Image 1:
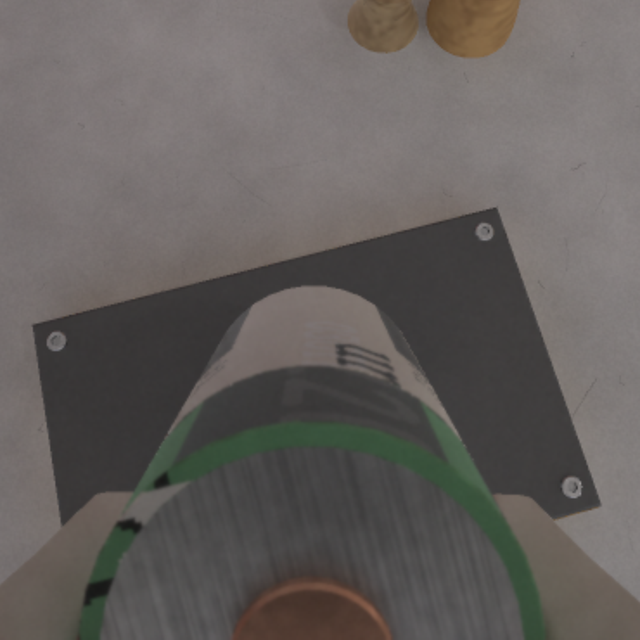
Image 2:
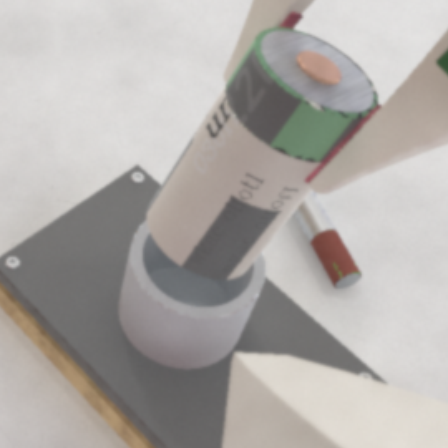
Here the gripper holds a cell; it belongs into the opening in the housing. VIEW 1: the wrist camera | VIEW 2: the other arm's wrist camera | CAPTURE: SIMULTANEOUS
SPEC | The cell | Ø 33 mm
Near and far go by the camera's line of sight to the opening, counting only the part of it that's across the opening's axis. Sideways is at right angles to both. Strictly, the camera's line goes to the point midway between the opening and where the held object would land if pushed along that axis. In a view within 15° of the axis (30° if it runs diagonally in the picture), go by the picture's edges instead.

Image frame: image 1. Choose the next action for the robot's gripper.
Swing the cell's tail end 19.9° toward the top of the picture, pivoting on its tip. Shift the cell 0.9 mm to the right and 3.6 mm toward the bottom of the picture. Then push it straight in.
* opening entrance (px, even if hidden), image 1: (318, 414)
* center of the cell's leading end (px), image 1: (313, 389)
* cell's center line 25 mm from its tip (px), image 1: (313, 451)
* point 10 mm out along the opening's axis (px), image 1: (319, 413)
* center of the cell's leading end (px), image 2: (199, 234)
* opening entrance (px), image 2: (197, 258)
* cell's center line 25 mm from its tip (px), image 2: (242, 174)
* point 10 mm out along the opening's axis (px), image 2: (204, 240)
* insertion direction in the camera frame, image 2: [-0.01, 0.59, 0.81]
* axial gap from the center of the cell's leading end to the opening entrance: 16.2 mm
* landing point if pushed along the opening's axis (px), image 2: (189, 265)
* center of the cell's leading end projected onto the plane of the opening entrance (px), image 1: (313, 393)
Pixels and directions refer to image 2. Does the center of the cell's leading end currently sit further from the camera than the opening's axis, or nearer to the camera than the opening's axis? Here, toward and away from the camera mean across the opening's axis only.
nearer
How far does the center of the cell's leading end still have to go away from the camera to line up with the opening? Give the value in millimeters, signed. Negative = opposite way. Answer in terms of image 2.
3.2
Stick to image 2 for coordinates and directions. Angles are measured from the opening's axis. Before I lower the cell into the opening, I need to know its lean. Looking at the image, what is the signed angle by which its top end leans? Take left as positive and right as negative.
-13.8°
